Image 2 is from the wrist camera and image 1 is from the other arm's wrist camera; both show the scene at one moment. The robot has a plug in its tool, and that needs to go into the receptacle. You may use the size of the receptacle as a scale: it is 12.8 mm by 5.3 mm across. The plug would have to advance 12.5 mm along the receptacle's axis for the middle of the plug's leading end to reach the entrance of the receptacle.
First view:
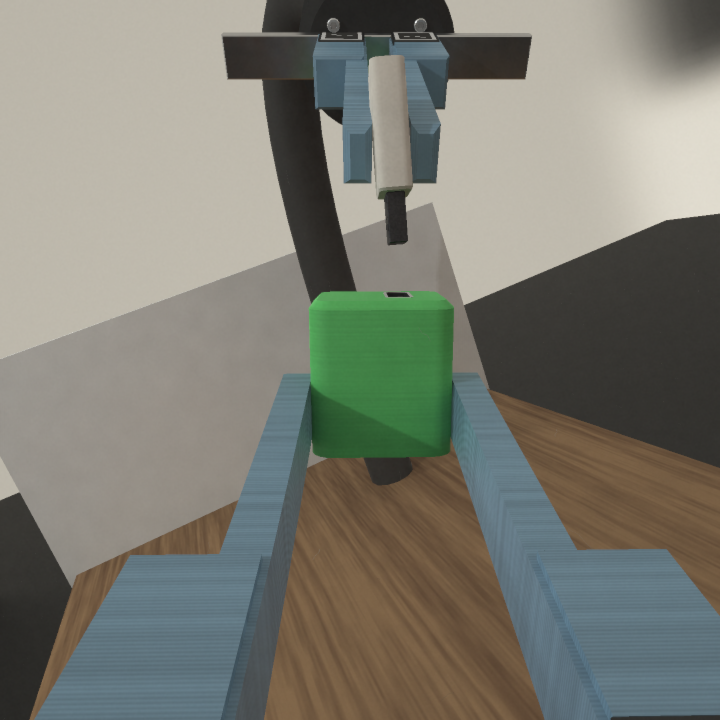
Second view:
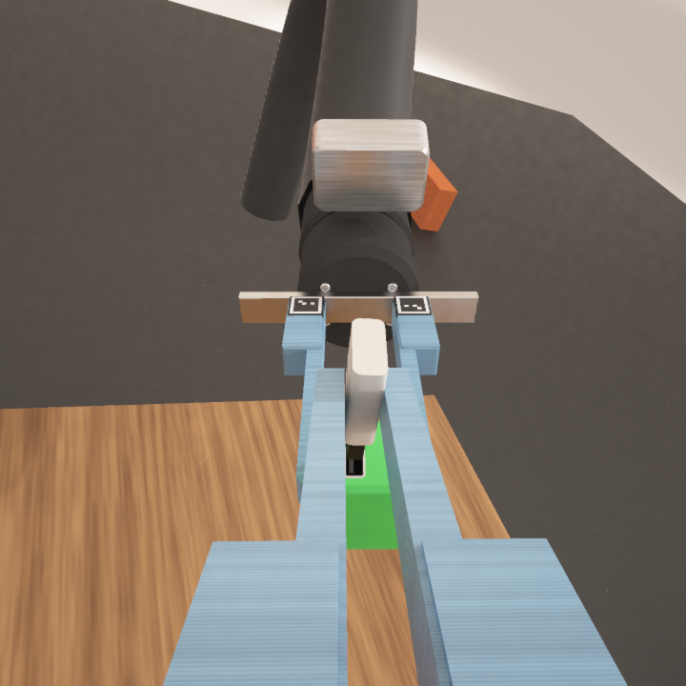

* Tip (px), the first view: [397, 243]
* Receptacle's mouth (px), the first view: [397, 294]
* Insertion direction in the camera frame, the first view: [0.00, 0.98, 0.21]
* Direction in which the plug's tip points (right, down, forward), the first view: [0.08, 0.99, 0.15]
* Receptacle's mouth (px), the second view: [354, 458]
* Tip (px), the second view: [354, 441]
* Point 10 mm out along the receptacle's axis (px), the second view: [354, 438]
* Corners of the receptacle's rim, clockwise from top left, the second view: [345, 441], [362, 441], [363, 475], [345, 476]
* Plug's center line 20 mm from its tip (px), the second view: [361, 400]
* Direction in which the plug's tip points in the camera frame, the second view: [-0.08, 0.68, 0.73]
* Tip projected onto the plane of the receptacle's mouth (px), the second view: [354, 466]
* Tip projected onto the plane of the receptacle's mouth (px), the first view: [397, 293]

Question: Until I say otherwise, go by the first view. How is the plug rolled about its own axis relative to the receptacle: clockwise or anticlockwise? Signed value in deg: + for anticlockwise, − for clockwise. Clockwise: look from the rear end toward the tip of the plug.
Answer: 0

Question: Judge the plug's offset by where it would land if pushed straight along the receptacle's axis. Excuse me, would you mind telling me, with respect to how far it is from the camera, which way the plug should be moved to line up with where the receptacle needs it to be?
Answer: Nearer the camera

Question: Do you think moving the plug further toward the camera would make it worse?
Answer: No

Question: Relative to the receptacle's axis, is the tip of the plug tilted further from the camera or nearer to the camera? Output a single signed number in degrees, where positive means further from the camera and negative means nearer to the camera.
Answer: -3

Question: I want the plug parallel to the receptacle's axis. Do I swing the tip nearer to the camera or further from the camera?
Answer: Further
